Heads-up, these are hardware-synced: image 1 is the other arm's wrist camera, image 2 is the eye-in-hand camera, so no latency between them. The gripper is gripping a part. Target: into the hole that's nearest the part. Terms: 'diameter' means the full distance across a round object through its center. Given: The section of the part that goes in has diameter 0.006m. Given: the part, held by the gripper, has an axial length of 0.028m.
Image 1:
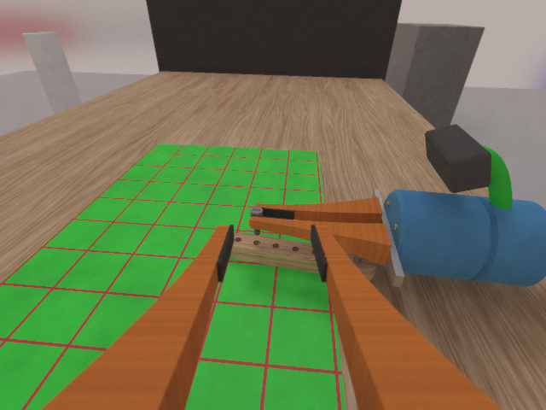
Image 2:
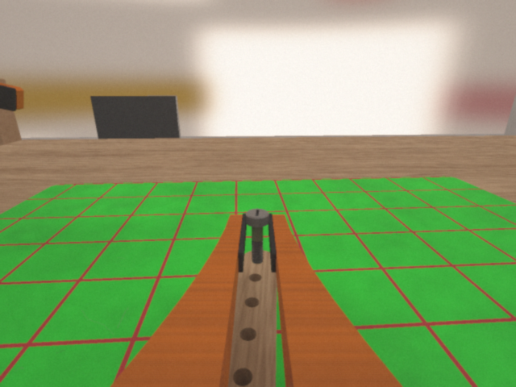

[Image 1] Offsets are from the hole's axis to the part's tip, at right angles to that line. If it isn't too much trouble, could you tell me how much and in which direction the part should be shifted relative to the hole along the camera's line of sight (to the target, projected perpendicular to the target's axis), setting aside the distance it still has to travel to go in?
1.2 mm toward the camera

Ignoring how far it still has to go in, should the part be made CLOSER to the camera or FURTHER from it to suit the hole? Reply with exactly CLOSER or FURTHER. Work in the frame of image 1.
CLOSER
